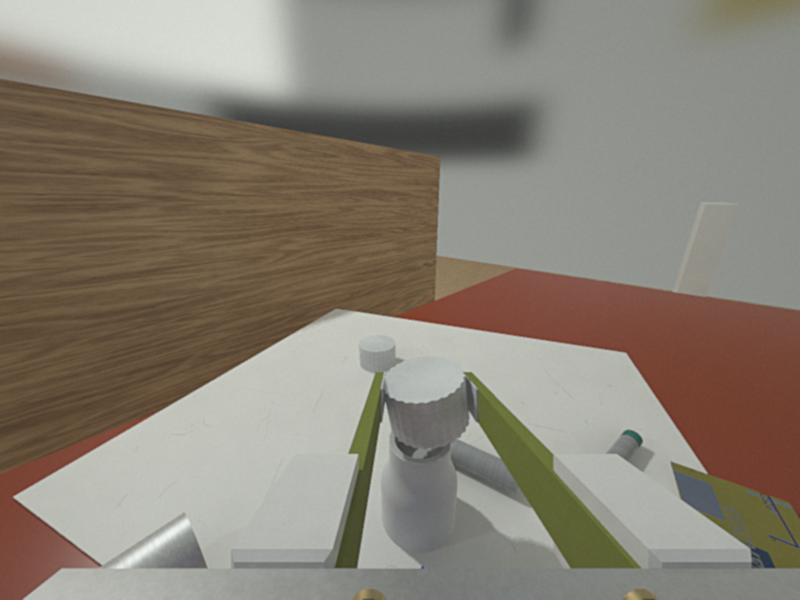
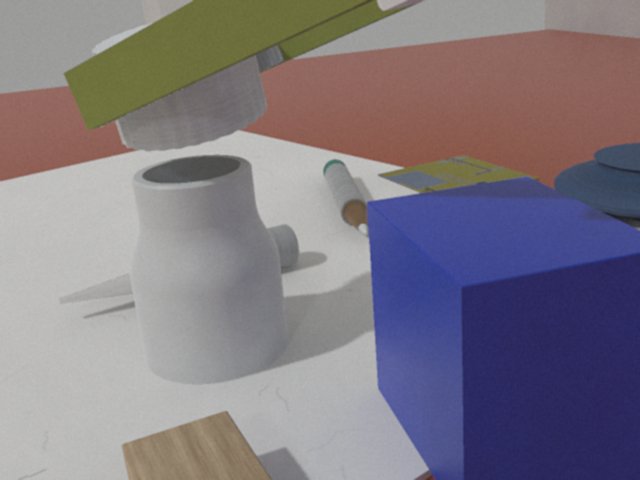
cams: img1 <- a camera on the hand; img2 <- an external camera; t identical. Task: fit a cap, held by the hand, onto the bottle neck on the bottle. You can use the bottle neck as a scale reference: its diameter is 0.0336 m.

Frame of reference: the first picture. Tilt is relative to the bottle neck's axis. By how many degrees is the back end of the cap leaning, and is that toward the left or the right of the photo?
10°, toward the left.

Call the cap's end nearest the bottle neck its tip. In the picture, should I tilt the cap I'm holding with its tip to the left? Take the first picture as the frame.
Yes

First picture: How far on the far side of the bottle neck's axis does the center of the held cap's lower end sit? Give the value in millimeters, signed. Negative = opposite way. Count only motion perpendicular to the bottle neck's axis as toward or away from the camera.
1.0

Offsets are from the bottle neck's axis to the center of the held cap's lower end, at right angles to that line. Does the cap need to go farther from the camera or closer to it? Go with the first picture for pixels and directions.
Closer to the camera, by 1.0 mm.

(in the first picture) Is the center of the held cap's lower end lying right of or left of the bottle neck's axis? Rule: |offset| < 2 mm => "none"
Right

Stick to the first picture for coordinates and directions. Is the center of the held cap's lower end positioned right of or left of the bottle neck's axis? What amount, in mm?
4.7 mm right
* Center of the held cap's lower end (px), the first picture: (429, 417)
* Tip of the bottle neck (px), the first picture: (419, 437)
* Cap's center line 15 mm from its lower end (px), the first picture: (425, 393)
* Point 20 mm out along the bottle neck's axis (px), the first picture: (420, 406)
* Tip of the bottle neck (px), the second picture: (191, 169)
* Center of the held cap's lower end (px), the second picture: (195, 121)
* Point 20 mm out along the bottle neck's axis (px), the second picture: (181, 98)
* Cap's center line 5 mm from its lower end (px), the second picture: (190, 104)
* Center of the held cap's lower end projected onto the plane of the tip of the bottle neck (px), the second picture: (201, 164)
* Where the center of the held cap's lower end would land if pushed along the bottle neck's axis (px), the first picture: (428, 436)

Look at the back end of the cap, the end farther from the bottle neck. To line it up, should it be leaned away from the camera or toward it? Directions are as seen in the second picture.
Away

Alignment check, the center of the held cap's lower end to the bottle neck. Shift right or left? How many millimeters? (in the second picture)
2.8 mm left
